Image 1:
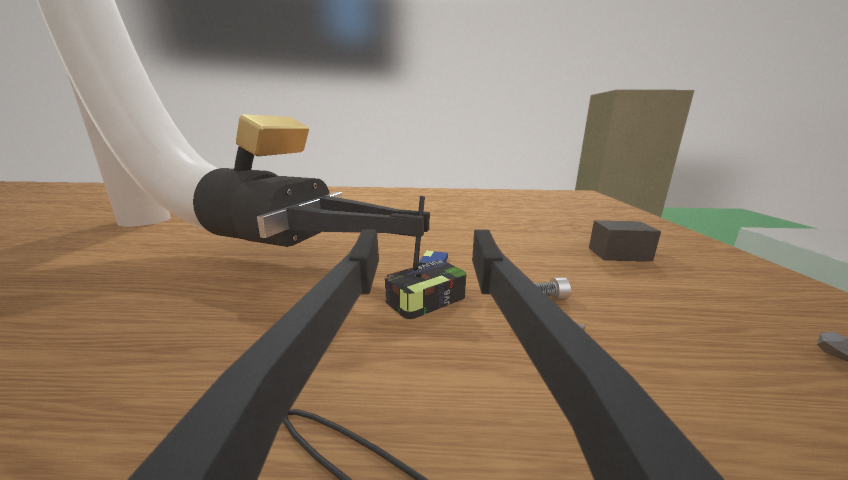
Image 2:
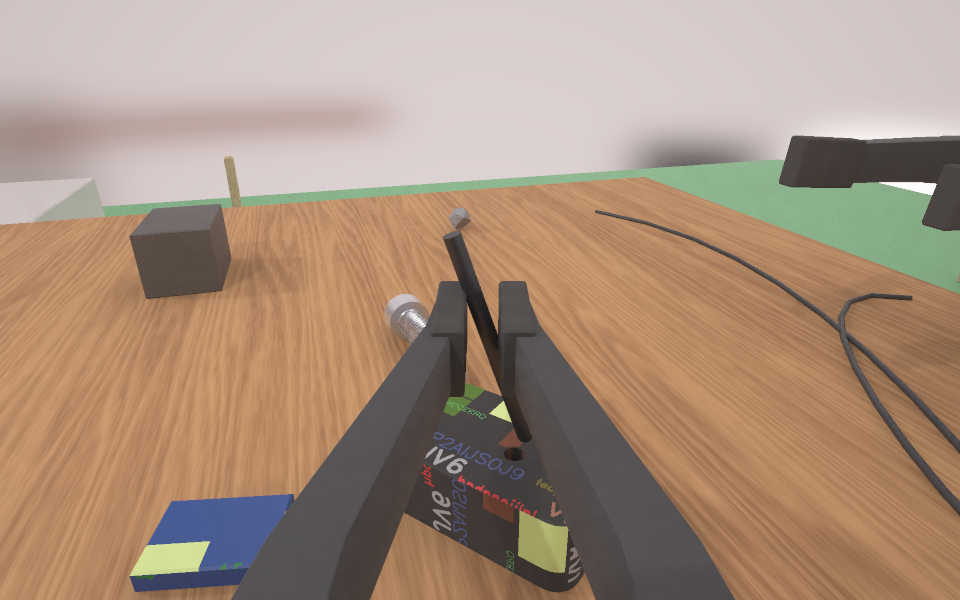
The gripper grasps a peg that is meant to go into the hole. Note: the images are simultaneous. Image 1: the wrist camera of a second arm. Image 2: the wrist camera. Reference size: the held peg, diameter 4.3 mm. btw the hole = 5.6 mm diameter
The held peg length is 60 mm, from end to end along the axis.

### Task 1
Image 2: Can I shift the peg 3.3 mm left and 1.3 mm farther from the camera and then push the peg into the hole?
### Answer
No. Swing the peg's rear end 18° right and 3° farther from the camera, pivoting on its leading end. Then make that move, and slide it straight in.
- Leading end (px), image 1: [415, 270]
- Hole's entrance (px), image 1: [418, 275]
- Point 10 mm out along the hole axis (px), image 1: [418, 264]
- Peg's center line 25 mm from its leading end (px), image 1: [418, 239]
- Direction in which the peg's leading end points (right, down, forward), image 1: [-0.10, 0.99, 0.03]
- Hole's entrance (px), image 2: [514, 453]
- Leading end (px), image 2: [527, 440]
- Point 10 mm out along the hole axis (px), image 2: [515, 422]
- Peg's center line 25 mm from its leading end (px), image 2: [498, 362]
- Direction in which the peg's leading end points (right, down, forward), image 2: [0.31, 0.86, 0.40]
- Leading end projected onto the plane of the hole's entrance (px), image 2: [526, 457]
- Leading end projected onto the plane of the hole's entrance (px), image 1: [415, 276]
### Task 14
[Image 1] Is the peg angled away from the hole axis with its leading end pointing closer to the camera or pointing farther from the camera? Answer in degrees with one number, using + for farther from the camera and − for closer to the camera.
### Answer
-17
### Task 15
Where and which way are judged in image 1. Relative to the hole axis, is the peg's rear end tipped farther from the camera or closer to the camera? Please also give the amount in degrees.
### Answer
17° farther
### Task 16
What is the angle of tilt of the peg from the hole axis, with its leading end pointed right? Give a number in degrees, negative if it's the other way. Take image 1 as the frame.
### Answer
-5
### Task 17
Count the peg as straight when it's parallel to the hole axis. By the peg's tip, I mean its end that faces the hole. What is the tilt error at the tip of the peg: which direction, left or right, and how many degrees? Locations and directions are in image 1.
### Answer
Left, 5°
